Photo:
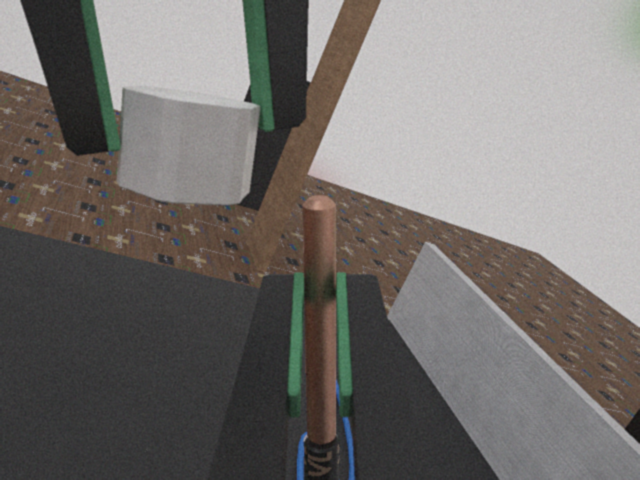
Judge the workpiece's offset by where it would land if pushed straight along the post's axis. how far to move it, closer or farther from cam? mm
farther, 5 mm
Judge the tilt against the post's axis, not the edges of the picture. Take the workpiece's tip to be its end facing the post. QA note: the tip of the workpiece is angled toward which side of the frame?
Left
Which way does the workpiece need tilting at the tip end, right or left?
Right
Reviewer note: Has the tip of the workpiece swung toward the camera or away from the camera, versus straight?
The tip has swung 3° toward the camera.
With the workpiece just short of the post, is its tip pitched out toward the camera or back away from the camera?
Out toward the camera
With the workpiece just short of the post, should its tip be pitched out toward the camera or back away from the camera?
Back away from the camera
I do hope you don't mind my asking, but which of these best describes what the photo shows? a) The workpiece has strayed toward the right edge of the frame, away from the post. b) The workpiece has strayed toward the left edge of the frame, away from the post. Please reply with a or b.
b
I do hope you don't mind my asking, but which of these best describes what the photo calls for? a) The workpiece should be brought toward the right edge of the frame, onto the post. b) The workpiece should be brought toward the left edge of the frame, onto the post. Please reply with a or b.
a
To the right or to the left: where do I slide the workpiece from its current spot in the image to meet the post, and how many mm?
To the right, 26 mm
